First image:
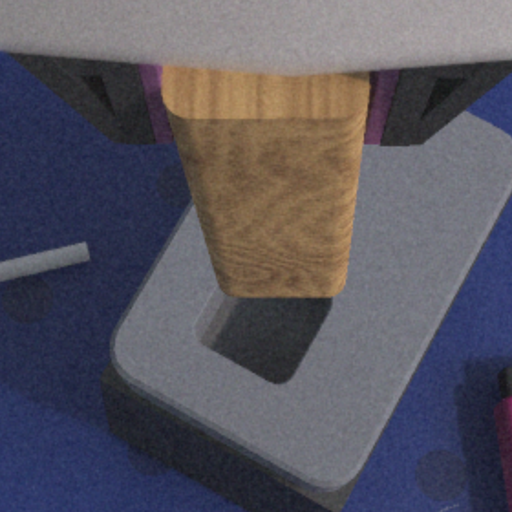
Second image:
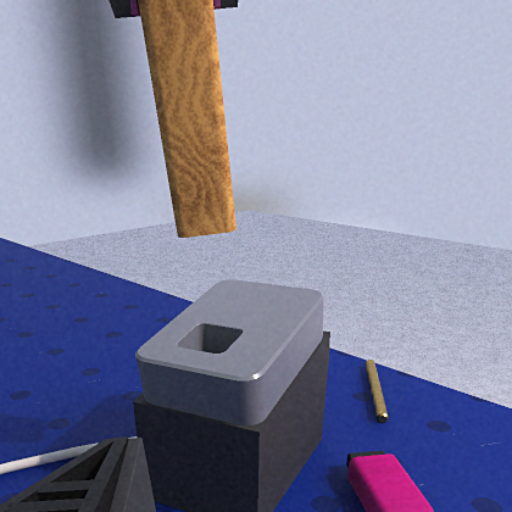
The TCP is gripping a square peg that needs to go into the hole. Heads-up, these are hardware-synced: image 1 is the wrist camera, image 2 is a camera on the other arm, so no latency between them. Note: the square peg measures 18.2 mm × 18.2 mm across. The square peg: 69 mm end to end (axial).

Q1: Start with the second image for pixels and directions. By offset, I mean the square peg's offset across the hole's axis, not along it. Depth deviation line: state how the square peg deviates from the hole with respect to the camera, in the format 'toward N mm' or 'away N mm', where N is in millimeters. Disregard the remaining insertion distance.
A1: away 4.5 mm
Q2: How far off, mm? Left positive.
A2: -2.7 mm
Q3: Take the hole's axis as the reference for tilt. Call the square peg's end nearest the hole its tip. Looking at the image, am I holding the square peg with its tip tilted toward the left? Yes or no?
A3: No
